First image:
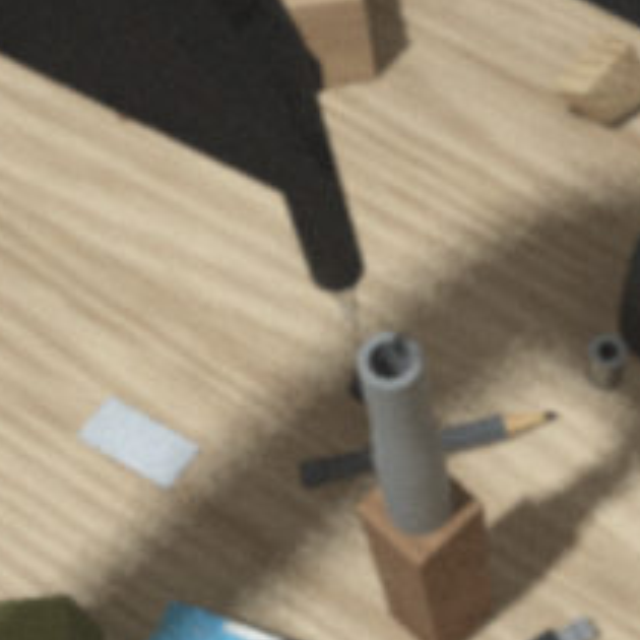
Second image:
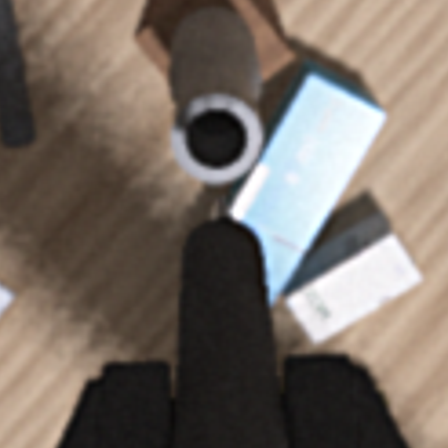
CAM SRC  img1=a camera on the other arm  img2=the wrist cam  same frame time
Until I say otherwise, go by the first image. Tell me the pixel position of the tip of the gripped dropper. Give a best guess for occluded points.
(356, 330)
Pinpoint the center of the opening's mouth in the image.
(389, 359)
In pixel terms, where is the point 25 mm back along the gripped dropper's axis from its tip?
(337, 270)
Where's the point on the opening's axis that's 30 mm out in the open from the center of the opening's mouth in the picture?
(376, 292)
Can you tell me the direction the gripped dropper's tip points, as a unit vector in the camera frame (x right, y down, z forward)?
[0.00, 0.46, 0.89]
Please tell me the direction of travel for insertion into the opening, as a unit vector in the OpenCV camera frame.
[-0.03, 0.46, 0.88]
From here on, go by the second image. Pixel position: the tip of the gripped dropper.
(221, 199)
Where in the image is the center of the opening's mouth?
(216, 138)
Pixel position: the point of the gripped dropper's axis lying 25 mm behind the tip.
(222, 255)
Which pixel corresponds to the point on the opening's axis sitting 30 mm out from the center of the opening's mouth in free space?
(217, 187)
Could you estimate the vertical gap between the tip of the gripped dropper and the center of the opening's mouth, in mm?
16.2
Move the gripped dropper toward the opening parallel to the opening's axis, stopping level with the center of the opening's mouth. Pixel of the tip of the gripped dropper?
(220, 172)
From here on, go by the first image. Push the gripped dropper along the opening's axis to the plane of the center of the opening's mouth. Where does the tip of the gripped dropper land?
(364, 365)
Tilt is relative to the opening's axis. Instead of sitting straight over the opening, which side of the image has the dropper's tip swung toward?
Right
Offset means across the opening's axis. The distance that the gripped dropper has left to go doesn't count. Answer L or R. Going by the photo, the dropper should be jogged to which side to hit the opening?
R
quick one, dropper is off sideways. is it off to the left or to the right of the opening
to the left
